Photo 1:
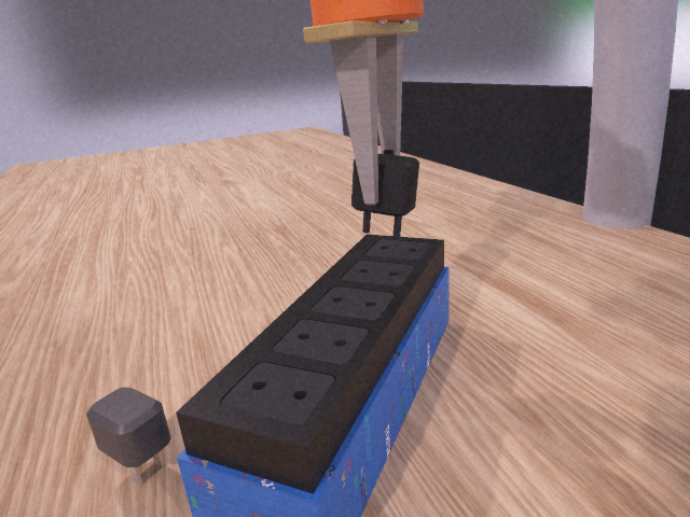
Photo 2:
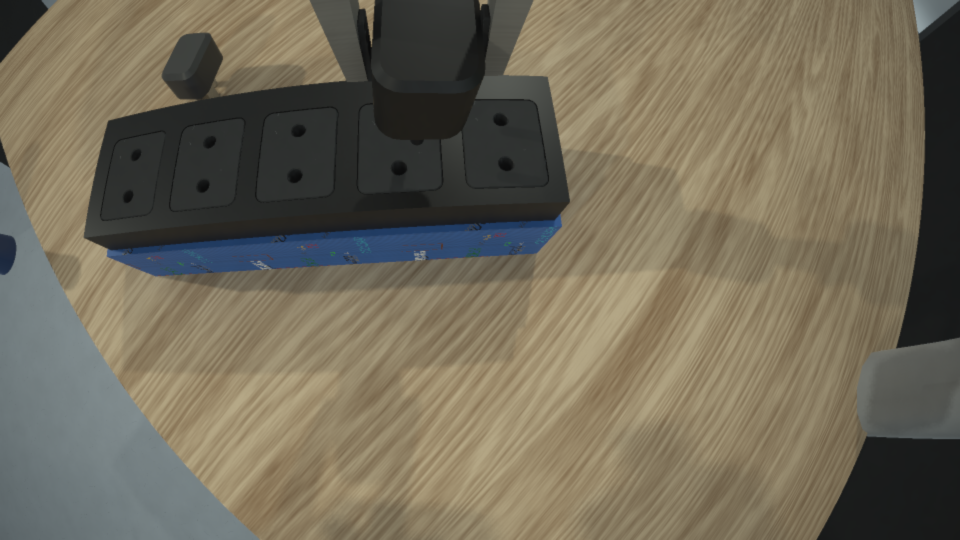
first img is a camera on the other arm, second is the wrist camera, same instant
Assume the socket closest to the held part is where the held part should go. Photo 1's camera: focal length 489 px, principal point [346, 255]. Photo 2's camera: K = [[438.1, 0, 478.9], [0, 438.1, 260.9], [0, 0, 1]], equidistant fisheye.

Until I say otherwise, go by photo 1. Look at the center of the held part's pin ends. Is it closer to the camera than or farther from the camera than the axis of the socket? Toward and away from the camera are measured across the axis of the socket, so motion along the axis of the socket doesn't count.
Farther
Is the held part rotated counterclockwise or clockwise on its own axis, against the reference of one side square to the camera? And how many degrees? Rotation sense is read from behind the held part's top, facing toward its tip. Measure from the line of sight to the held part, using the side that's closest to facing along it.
Clockwise, 19°
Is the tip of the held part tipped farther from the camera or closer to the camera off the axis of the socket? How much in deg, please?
Closer, 2°
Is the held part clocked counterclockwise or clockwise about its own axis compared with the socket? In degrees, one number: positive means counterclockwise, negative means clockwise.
0
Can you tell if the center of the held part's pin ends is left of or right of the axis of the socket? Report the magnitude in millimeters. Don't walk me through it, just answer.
Right, 3 mm
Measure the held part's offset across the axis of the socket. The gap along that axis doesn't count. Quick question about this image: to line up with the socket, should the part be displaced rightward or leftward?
It should be displaced leftward.
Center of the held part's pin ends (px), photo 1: [381, 234]
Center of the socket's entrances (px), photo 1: [378, 272]
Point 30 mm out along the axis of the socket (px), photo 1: [375, 224]
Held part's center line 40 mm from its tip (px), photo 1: [386, 167]
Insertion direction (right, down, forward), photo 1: [0.08, 0.92, 0.38]
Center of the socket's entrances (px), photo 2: [399, 144]
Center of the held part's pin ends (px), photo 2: [416, 113]
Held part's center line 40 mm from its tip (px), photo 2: [426, 39]
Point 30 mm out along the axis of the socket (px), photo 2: [393, 97]
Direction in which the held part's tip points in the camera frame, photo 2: [-0.19, 0.14, 0.97]
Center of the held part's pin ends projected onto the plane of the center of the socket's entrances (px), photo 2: [417, 144]
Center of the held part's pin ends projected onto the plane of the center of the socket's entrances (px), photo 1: [382, 267]
